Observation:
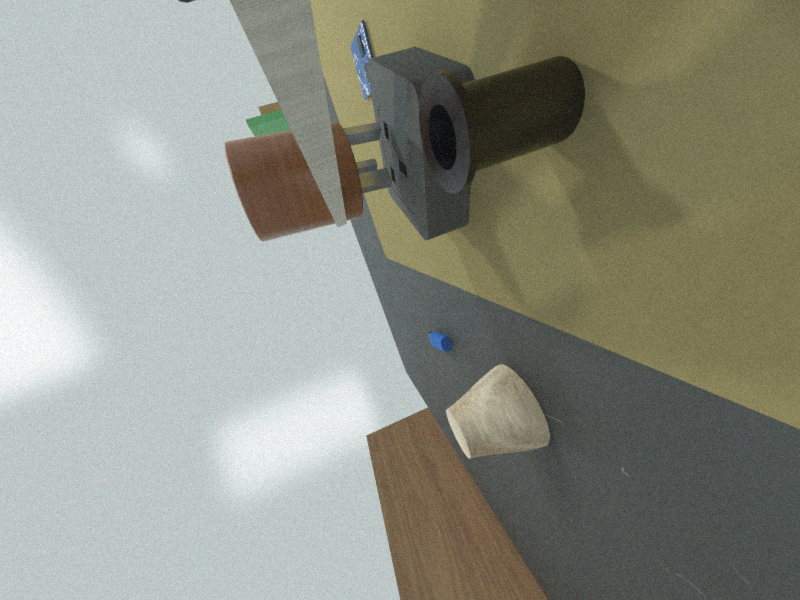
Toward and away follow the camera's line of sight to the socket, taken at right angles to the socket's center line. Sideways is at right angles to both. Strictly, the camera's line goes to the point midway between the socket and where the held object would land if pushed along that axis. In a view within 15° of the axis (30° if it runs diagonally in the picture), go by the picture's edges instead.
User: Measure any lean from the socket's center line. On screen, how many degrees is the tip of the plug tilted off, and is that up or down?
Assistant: 5°, down
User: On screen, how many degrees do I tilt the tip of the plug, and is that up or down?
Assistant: 5°, up
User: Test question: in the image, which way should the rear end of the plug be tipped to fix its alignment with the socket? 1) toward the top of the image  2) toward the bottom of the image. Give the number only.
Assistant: 2
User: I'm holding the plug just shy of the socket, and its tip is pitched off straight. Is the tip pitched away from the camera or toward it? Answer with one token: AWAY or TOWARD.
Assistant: AWAY
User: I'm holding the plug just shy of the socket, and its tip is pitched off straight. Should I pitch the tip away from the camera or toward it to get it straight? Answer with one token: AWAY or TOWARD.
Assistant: TOWARD
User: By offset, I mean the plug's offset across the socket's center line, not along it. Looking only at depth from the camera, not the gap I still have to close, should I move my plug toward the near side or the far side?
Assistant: Toward the near side.
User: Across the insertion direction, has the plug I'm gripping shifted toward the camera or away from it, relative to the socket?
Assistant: It has shifted away from the camera.
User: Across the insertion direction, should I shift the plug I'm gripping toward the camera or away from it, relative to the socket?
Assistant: I should shift it toward the camera.
